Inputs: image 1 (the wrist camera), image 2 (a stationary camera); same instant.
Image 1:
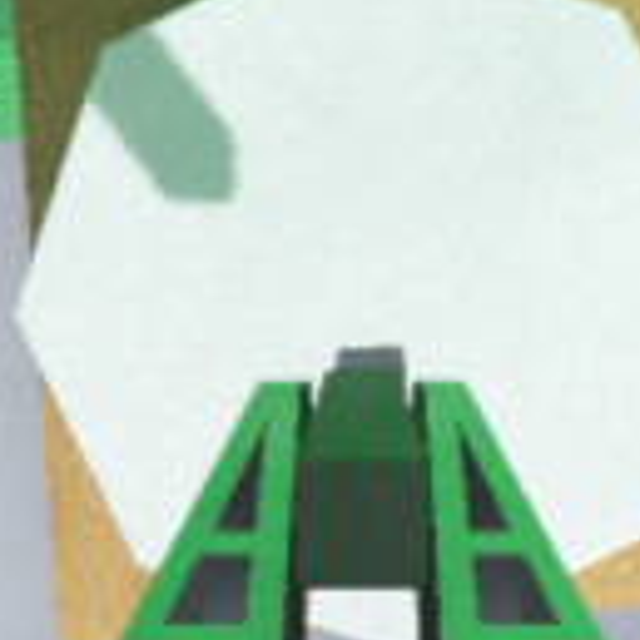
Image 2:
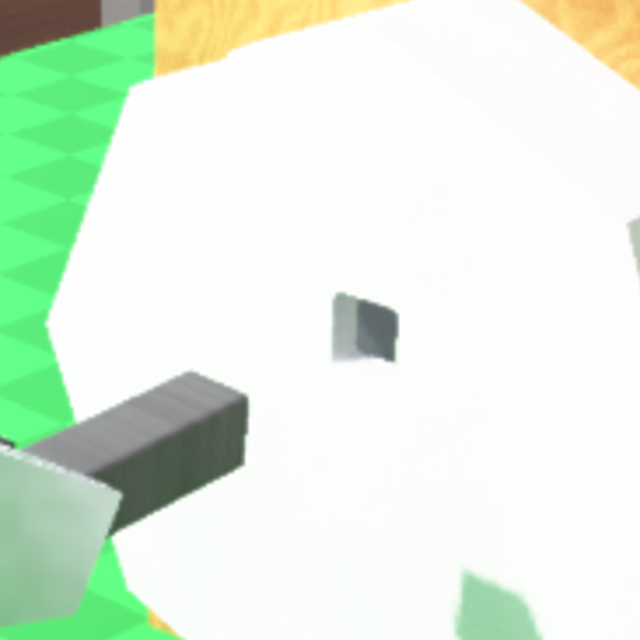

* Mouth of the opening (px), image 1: [371, 382]
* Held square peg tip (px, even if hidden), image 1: [362, 408]
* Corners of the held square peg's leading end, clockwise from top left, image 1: [326, 372], [398, 372], [398, 444], [326, 444]
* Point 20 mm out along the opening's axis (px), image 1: [372, 399]
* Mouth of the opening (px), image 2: [363, 337]
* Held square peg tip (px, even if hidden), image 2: [217, 417]
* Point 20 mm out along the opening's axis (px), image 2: [256, 391]
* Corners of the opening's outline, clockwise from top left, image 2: [333, 289], [399, 309], [394, 386], [329, 364]
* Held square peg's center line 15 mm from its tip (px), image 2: [127, 462]
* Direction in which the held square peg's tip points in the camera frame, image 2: [0.65, -0.41, 0.64]
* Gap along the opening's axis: 28.3 mm
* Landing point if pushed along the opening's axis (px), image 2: [371, 340]
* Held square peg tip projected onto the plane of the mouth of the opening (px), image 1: [362, 382]
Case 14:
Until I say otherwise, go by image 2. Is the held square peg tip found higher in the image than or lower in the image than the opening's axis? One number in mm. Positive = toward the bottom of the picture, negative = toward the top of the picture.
0.7
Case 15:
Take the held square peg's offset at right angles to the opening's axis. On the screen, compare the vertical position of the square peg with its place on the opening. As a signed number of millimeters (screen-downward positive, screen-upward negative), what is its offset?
+0.7 mm
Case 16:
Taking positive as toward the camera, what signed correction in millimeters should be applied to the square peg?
-0.9 mm
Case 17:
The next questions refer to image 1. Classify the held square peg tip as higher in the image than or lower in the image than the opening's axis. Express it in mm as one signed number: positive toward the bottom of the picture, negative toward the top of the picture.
0.1
